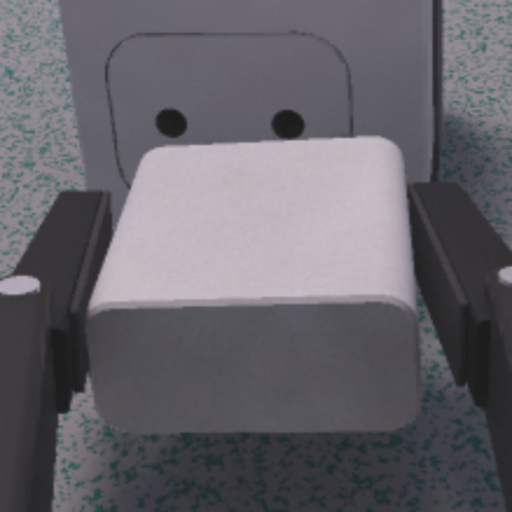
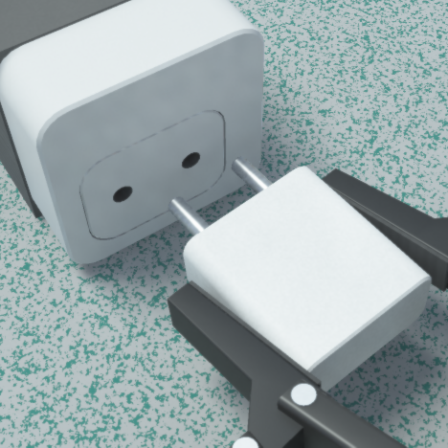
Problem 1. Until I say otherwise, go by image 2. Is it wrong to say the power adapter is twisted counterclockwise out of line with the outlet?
No

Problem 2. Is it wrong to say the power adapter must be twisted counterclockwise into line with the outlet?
Yes

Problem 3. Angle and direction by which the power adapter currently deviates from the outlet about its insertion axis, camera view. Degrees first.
2° counterclockwise

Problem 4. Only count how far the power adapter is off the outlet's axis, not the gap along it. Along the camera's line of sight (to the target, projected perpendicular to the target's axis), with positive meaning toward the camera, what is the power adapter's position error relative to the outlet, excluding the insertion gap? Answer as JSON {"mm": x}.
{"mm": -3}

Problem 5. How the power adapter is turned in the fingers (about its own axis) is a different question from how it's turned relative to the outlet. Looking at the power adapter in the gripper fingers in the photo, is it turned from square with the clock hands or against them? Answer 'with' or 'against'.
against

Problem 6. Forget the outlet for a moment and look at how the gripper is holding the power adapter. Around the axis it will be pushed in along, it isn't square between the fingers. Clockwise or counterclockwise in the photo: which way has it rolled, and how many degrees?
counterclockwise, 4 degrees

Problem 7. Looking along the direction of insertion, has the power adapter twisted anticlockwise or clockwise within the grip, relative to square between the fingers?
anticlockwise

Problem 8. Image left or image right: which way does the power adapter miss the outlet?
Image right

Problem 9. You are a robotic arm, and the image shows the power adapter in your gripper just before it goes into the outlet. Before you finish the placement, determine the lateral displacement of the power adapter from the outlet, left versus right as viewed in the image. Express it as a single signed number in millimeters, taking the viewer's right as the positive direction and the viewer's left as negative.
+9 mm

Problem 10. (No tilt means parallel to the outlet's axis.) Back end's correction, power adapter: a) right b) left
b
